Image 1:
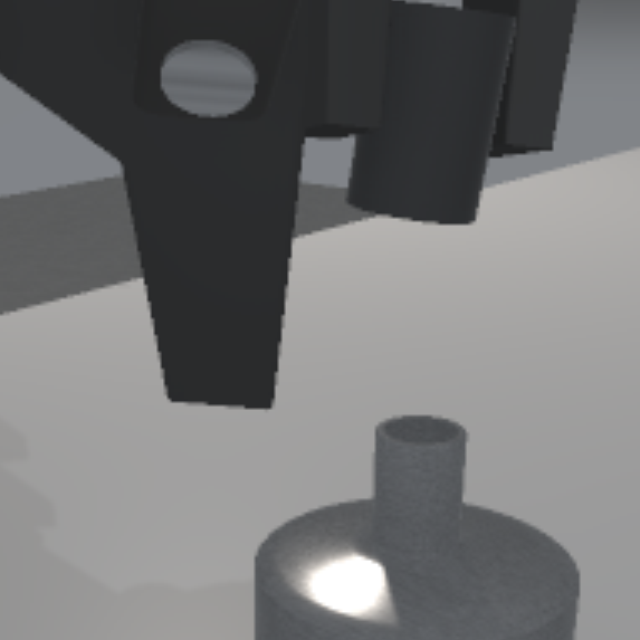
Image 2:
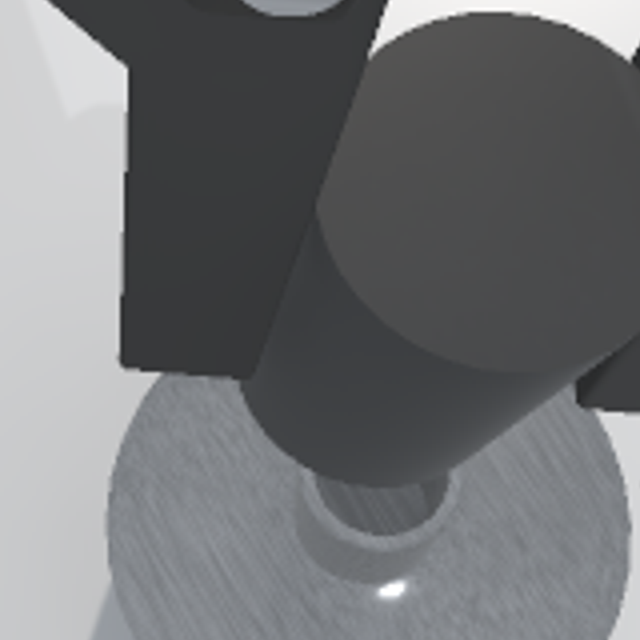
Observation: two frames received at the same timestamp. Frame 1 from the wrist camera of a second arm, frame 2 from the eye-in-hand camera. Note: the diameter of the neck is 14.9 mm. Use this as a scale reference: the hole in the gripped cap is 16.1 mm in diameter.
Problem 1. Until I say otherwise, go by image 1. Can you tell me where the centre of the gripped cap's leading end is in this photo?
[409, 211]
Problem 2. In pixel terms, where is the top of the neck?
[420, 430]
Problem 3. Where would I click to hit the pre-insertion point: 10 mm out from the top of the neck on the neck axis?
[423, 371]
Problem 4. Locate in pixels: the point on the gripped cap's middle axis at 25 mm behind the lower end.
[442, 36]
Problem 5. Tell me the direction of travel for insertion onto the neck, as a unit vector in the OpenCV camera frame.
[0.02, 0.92, 0.39]
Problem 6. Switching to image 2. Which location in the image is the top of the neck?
[381, 470]
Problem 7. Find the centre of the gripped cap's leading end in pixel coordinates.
[373, 350]
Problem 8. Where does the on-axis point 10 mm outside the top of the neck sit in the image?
[391, 443]
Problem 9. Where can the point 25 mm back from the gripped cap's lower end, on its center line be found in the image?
[483, 215]
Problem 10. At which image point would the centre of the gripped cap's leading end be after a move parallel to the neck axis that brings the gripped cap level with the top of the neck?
[341, 467]
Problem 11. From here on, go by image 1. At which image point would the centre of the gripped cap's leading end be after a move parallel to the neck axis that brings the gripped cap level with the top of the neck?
[400, 432]
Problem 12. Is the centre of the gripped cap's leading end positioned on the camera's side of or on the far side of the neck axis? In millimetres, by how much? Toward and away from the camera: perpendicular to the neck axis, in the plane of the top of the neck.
camera's side, 1.5 mm
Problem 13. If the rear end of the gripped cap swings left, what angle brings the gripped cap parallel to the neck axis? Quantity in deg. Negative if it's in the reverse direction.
8
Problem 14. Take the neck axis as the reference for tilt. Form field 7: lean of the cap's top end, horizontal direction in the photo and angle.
Right, 8°
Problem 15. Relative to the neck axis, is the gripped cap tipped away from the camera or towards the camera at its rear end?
away
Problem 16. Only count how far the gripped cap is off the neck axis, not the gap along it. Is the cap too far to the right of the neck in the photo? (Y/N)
N
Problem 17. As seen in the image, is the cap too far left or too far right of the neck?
Too far left
